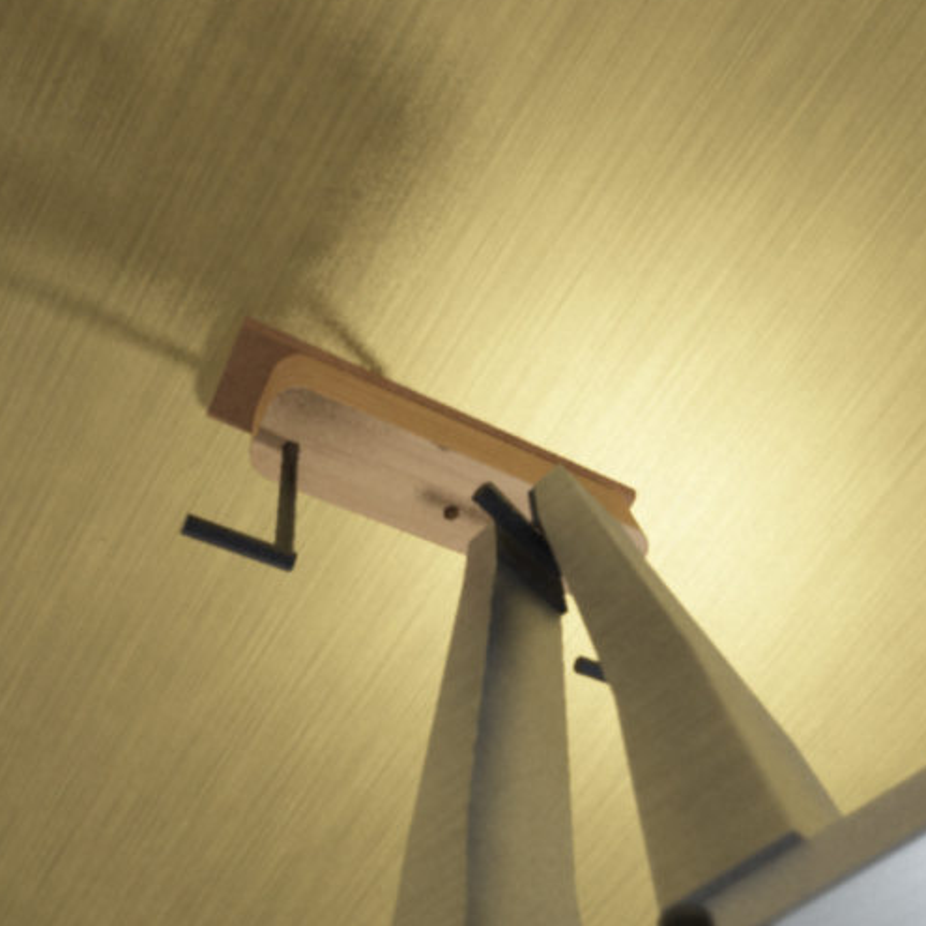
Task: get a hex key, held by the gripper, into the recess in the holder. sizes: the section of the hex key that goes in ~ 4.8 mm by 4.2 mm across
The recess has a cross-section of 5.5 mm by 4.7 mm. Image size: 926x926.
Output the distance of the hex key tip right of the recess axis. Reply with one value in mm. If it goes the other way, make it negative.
11.7

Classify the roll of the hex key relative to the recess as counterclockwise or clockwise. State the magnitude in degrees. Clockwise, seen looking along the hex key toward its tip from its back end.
Can't tell exactly from this view: somewhere between 45° clockwise and 14° clockwise. A closer look or another angle would help.

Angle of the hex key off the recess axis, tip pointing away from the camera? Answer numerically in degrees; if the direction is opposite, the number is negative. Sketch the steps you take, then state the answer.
Tip at (487, 489)
50 mm back along its center line: (537, 542)
If it were straight, that would be at (523, 590)
The difference has a component of 38.6 px closer to the camera
At about 3.78 px/mm, that's 38.6 / 3.78 = 10.2 mm
Its back end leans asin(10.2 / 50) = 12° that way, so its tip points farther from the camera
So: 12

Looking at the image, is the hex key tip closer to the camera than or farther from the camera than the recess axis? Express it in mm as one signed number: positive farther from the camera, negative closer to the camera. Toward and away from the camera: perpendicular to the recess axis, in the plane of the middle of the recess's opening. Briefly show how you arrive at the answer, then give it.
Tip at (487, 489), recess at (451, 513)
Gap along the axis ≈ 16.5 mm
Pushed straight in, it lands at (478, 462)
Its miss has a component of 40.4 px closer to the camera
Scale that way ≈ 3.07 px/mm
Offset = 40.4 / 3.07 = 13.2 mm
So: -13.2
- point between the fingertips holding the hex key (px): (544, 534)
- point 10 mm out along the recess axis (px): (455, 530)
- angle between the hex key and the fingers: 15°
